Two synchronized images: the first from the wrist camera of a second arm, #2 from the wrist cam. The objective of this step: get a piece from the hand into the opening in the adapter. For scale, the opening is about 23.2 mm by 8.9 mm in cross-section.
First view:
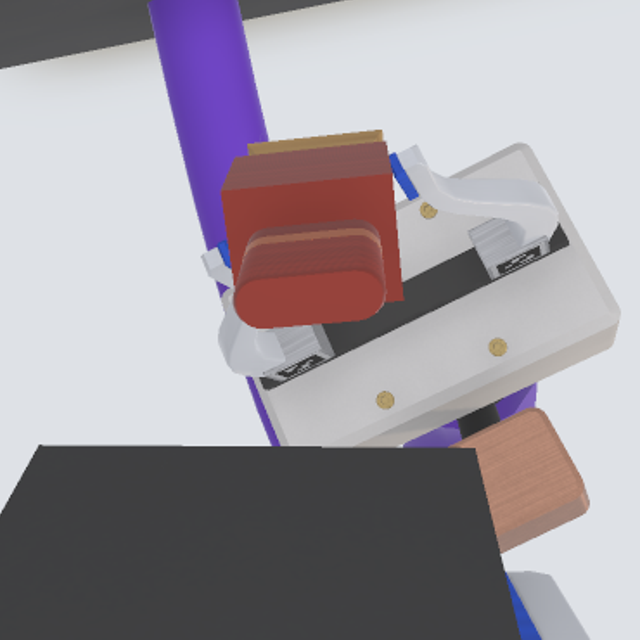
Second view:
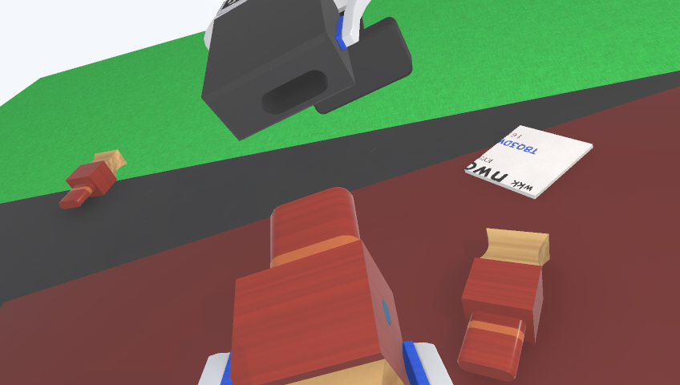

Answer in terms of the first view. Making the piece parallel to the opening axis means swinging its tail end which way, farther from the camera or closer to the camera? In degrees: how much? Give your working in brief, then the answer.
Tip at [308, 300]
50 mm back along its center line: [316, 203]
If it were straight, that would be at [317, 202]
The difference has a component of 1.4 px farther from the camera
At about 5.04 px/mm, that's 1.4 / 5.04 = 0.3 mm
Its tail end leans asin(0.3 / 50) = 0° that way
Answer: 0°

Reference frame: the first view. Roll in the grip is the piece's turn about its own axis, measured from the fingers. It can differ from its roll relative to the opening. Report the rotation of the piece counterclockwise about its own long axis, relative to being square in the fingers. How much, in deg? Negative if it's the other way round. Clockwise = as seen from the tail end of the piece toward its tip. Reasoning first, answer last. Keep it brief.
Across its tip, its midline runs from [236, 306] to [381, 293]
Square in the fingers, that would run from [245, 330] to [374, 268]
So it's rolled about 22° counterclockwise
Answer: 22

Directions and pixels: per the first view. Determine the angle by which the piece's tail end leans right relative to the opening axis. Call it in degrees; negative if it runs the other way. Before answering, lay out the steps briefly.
Tip at [308, 300]
50 mm back along its center line: [316, 203]
If it were straight, that would be at [317, 202]
The difference has a component of 0.6 px left
At about 5.26 px/mm, that's 0.6 / 5.26 = 0.1 mm
Its tail end leans asin(0.1 / 50) = 0° that way
Answer: 0

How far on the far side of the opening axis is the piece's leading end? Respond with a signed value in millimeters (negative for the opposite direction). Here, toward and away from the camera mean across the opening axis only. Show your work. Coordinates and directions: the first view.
The first view: tip at [308, 300], opening at [298, 506]
The second view: tip at [311, 206], opening at [294, 93]
Let g be the gap along the axis, d the offset away from the first view's camera, and s the offset to the right in the first view
s ≈ -0.8 mm
In the first view it looks 28.7 mm out along the axis: 0.55 g - 0.83 d - 0.01 s = 28.7
In the second view it looks 2.4 mm across the axis (right is positive): -0.54 d + 0.84 s = 2.4
Solving: g = 43.6 mm, d = -5.7 mm
Answer: -5.7

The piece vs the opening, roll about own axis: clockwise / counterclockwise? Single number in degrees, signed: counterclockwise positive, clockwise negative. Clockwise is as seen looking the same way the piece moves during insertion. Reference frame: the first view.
-5

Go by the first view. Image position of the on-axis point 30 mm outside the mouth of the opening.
[308, 378]

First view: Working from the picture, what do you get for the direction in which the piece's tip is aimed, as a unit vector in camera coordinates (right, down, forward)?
[-0.06, 0.31, -0.95]

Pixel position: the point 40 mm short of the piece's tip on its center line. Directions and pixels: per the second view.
[323, 353]

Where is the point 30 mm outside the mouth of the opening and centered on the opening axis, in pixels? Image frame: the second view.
[298, 156]

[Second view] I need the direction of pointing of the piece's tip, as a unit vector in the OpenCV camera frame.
[-0.09, -0.72, 0.69]

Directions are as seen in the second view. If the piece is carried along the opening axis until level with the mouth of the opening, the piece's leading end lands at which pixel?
[302, 106]

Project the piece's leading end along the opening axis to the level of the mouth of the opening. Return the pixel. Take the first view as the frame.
[294, 458]

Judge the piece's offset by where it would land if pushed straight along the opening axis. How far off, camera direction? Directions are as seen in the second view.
5.2 mm too far from the camera.
